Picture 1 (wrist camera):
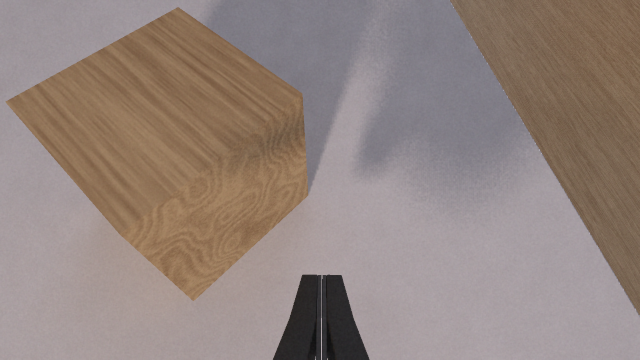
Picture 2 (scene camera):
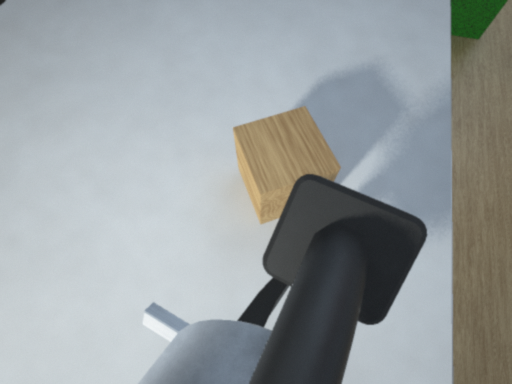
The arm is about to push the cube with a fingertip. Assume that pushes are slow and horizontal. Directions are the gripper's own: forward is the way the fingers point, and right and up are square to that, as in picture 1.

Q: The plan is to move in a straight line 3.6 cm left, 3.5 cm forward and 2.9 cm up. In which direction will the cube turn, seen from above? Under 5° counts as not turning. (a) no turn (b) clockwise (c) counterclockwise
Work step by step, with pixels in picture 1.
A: The push goes from (321, 290) to (215, 156).
In picture 1, it goes mostly up.
The center of mass is at (186, 157). Projected to the push's height, it's at (181, 149).
The push's line passes right of the center of mass.
Pushing up, right of the center of mass, turns it counterclockwise.
Answer: c

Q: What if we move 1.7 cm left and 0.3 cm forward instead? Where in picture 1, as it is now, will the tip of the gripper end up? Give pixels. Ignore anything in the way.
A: (263, 283)

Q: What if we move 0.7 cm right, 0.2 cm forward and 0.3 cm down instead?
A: (344, 297)

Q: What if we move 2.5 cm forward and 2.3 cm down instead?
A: (321, 303)
